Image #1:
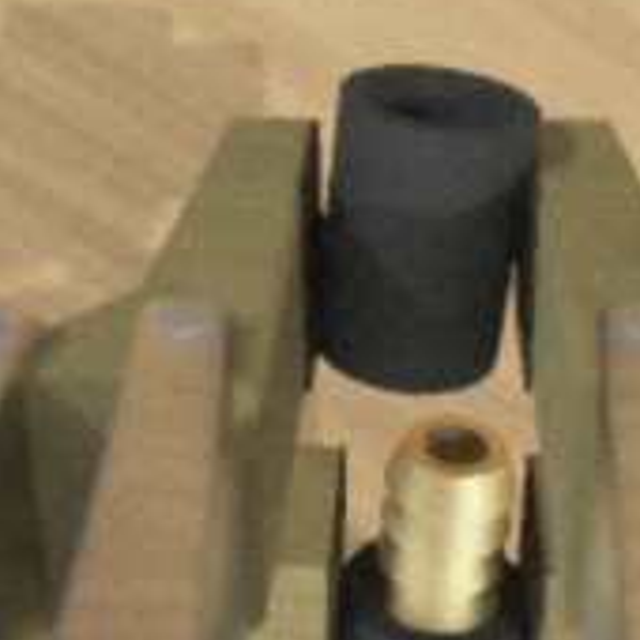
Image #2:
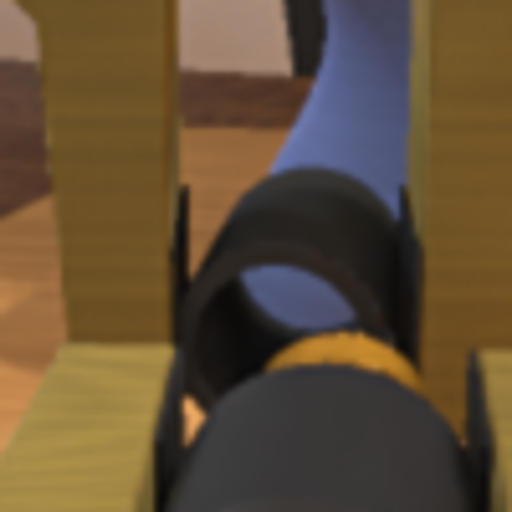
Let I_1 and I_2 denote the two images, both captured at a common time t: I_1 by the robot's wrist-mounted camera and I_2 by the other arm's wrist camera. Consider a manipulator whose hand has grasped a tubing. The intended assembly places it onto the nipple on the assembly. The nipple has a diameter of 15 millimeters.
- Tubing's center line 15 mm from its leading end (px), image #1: (423, 217)
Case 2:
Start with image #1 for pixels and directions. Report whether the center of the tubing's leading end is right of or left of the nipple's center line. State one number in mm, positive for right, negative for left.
-6.7
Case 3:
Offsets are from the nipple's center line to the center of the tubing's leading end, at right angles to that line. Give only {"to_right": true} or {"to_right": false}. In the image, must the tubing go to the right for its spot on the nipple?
{"to_right": true}
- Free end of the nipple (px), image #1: (455, 445)
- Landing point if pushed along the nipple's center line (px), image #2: (264, 397)
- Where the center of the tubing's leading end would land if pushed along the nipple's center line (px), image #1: (394, 438)
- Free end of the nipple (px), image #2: (344, 398)
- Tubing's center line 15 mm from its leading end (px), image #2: (297, 297)
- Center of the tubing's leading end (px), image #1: (404, 345)
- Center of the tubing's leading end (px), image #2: (278, 347)
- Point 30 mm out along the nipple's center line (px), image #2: (363, 285)
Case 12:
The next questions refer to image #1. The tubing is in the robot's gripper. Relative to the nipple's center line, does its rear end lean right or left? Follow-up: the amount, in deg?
2° right
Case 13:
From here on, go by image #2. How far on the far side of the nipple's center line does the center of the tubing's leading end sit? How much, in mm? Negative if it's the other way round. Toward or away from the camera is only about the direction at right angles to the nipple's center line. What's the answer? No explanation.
1.4
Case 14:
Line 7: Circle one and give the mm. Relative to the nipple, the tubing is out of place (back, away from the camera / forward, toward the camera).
Back, away from the camera, 1.4 mm
